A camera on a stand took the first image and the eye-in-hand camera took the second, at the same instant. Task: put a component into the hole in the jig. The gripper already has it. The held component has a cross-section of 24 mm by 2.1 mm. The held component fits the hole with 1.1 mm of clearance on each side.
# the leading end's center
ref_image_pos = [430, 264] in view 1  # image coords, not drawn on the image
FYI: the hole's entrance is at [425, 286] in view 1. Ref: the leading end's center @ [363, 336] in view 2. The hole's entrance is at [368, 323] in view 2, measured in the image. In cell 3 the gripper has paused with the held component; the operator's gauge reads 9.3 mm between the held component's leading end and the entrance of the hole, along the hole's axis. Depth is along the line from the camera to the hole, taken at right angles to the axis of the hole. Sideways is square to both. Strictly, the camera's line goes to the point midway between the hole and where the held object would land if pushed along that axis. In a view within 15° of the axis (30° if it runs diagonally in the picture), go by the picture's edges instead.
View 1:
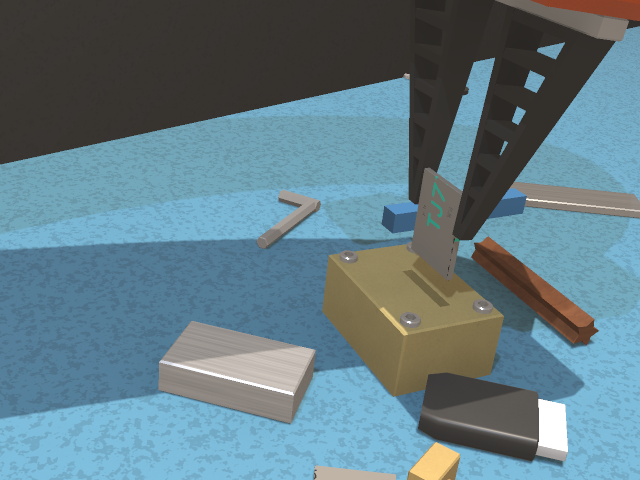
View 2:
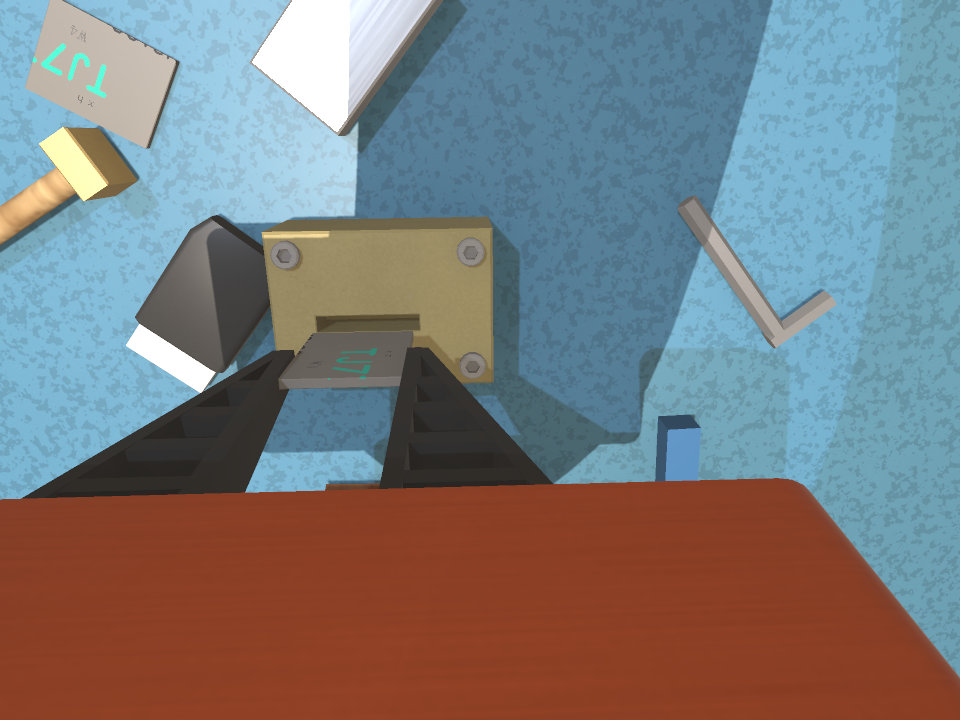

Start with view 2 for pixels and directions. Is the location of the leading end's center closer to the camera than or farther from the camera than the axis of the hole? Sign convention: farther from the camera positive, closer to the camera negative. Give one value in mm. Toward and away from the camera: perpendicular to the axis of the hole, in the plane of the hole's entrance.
+0.4
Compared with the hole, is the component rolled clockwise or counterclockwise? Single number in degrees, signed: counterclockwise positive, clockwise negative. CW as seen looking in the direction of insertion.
0
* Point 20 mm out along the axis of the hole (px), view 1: [434, 237]
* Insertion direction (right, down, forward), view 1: [-0.10, 0.89, 0.45]
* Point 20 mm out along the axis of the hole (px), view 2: [356, 347]
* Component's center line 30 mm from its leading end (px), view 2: [342, 379]
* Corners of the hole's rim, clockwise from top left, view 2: [315, 316], [419, 314], [419, 330], [317, 332]
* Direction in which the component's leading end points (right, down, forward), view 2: [-0.03, -0.32, 0.95]
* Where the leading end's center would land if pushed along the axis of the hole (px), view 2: [368, 325]
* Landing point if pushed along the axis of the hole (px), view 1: [426, 286]
